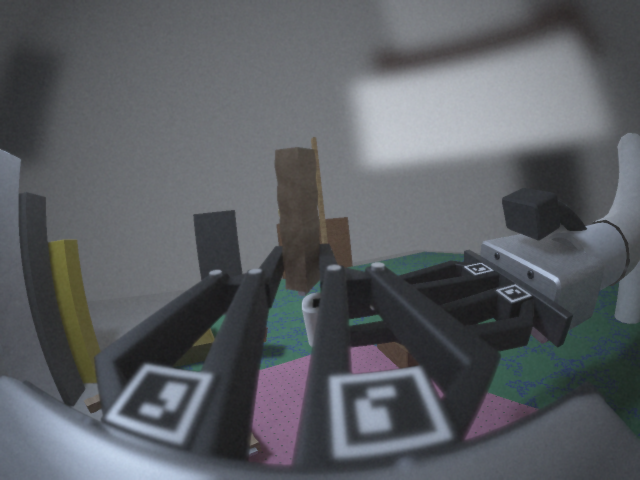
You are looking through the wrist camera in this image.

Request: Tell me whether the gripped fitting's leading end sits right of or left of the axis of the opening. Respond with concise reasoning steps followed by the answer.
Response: Tip at (305, 292), opening at (316, 302)
Gap along the axis ≈ 3.8 mm
Pushed straight in, it lands at (306, 298)
Its miss has a component of 9.3 px left
Scale that way ≈ 1.97 px/mm
Offset = 9.3 / 1.97 = 4.7 mm
Answer: Left
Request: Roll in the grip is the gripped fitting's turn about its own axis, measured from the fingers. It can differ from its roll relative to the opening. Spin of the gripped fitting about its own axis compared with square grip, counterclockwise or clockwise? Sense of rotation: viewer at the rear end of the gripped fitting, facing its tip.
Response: Clockwise
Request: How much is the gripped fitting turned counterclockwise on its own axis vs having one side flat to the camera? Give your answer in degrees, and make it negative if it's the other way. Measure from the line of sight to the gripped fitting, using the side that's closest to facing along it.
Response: -28
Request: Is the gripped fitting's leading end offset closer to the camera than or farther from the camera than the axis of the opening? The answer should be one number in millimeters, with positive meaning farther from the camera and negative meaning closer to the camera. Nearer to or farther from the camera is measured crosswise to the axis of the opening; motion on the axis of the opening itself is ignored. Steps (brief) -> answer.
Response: Tip at (305, 292), opening at (316, 302)
Gap along the axis ≈ 3.8 mm
Pushed straight in, it lands at (306, 298)
Its miss has a component of 5.9 px farther from the camera
Scale that way ≈ 0.9 px/mm
Offset = 5.9 / 0.9 = 6.6 mm
Answer: +6.6
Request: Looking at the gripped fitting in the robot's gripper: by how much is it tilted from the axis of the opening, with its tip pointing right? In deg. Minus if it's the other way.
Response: -5
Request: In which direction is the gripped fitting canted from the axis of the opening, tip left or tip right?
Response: Left
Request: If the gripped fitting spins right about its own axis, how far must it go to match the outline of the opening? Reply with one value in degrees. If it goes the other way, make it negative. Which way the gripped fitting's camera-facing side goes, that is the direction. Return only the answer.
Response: +23
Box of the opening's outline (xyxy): [312, 297, 321, 308]
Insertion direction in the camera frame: [0.14, 0.96, 0.25]
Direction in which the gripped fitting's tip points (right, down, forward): [0.05, 0.97, 0.25]
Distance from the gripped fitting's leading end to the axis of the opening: 8.0 mm
